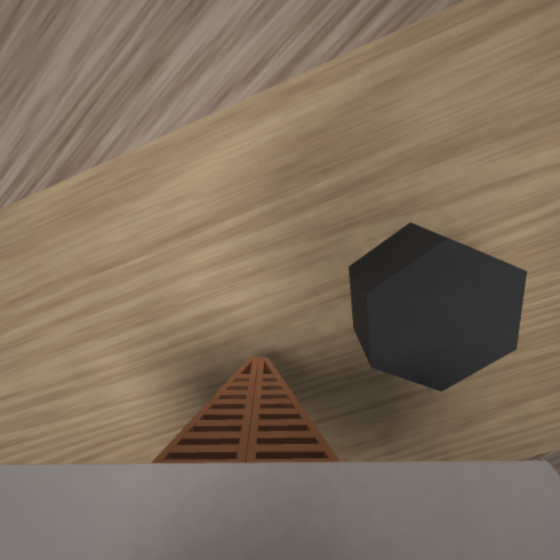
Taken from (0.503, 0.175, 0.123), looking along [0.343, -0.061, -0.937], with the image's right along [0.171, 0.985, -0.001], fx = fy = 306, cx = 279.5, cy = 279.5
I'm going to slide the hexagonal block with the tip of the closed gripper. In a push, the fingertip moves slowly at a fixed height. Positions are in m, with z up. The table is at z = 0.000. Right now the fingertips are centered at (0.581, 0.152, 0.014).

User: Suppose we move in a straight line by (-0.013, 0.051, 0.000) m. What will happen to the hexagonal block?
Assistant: It slides along with almost no turn.

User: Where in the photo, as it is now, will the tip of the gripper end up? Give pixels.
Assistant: (377, 323)

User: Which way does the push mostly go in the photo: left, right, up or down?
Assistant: right

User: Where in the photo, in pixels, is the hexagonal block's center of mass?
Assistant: (425, 304)

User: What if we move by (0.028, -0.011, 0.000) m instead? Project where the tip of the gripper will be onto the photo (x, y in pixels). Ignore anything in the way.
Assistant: (247, 421)

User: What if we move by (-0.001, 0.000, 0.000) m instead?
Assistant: (258, 366)
